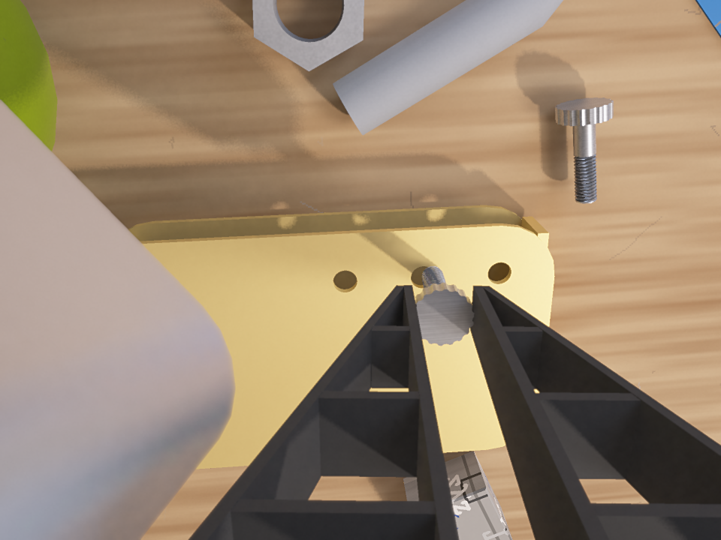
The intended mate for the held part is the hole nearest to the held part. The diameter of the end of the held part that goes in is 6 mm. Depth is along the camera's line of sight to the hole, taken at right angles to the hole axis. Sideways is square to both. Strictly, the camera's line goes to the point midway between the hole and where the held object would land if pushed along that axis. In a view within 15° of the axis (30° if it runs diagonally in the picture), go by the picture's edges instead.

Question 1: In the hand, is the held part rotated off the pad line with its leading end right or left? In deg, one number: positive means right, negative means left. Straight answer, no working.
0
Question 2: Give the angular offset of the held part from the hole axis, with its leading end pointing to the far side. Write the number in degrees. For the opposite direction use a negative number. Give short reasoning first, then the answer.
If it were straight, the held part would be seen about 26° from end-on
It's seen about 22° from end-on
Its tail end leans 26 - 22 = 4° to the near side, so its leading end points to the far side
=> +4
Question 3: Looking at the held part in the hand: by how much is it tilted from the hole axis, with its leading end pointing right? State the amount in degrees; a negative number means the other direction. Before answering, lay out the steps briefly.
Leading end at (432, 275)
20 mm back along its center line: (440, 305)
If it were straight, that would be at (446, 309)
The difference has a component of 4.5 px left
At about 4.18 px/mm, that's 4.5 / 4.18 = 1.1 mm
Its tail end leans asin(1.1 / 20) = 3° that way, so its leading end points right
=> +3
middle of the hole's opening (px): (422, 277)
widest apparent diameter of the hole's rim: 24 px
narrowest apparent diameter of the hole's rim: 22 px
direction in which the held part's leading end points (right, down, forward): [0.02, -0.35, 0.94]
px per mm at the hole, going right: 3.7
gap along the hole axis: 0.4 mm
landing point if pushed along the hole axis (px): (432, 275)
